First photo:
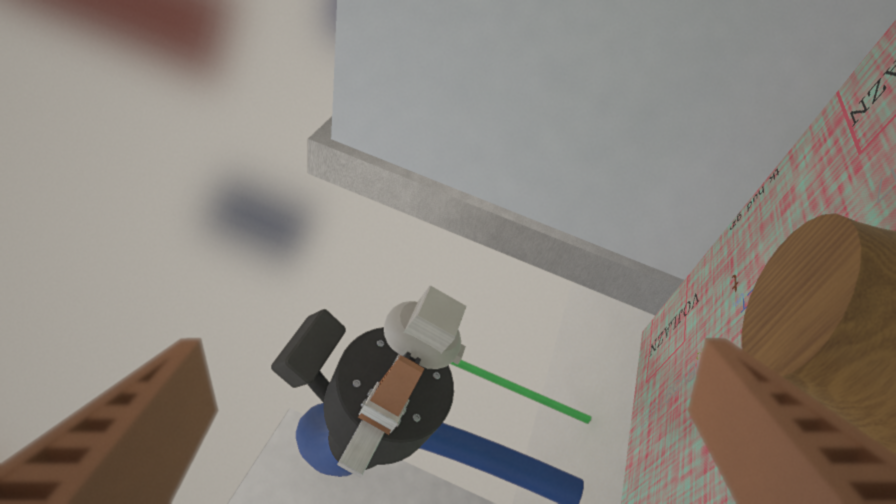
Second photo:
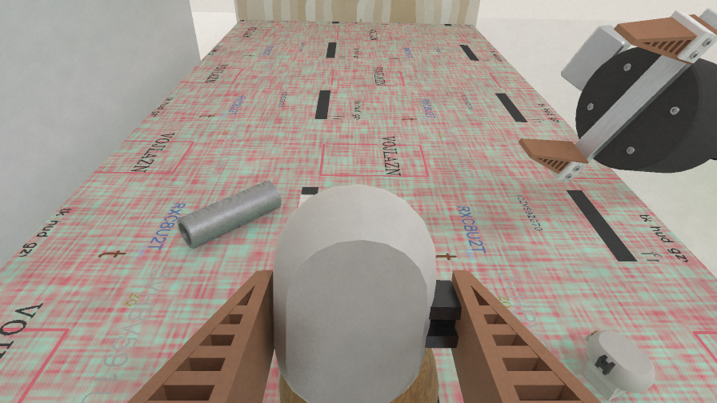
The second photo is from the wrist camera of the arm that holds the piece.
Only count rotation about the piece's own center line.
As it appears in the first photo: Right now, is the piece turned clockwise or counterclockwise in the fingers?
counterclockwise
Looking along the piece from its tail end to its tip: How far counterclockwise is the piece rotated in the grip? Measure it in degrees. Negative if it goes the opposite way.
-4
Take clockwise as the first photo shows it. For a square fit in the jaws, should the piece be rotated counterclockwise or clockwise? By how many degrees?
4° clockwise
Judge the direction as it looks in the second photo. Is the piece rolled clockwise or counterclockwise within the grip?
clockwise
